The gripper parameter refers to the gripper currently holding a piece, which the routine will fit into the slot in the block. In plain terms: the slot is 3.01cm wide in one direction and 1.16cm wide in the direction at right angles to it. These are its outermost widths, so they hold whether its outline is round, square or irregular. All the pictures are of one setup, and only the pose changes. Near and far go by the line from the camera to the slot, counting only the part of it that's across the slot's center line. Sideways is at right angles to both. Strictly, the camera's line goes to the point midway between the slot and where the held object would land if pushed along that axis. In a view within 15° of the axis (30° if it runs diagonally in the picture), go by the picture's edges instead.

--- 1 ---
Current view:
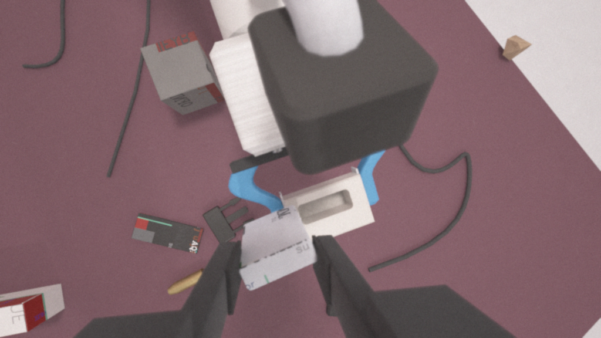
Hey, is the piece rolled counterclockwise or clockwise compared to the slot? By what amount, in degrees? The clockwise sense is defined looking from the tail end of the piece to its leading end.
3° counterclockwise
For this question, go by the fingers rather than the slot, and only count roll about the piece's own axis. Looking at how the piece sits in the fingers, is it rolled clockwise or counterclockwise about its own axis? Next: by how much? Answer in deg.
19° counterclockwise
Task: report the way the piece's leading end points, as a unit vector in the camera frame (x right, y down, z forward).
[-0.17, -0.18, 0.97]

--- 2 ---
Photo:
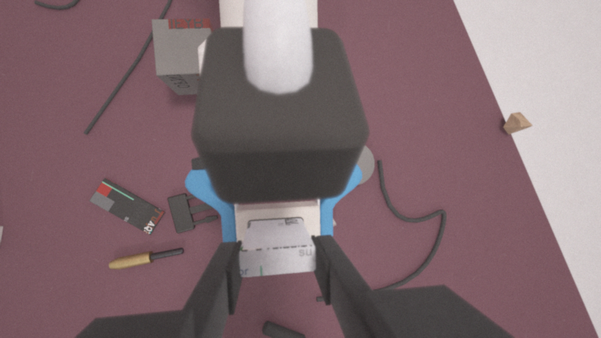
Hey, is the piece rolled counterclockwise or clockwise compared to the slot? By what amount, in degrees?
0°
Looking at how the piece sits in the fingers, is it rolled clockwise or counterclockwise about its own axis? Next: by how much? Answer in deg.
0°
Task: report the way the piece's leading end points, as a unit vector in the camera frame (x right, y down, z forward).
[-0.11, -0.06, 0.99]

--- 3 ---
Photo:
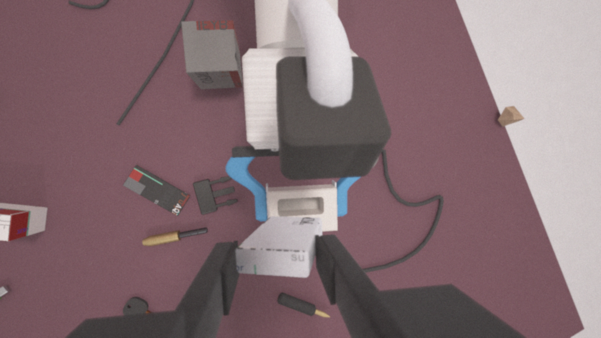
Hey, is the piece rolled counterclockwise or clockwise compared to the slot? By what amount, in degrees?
0°
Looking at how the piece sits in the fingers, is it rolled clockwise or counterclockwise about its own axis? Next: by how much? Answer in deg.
0°
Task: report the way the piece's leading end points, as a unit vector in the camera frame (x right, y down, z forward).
[0.20, -0.11, 0.97]
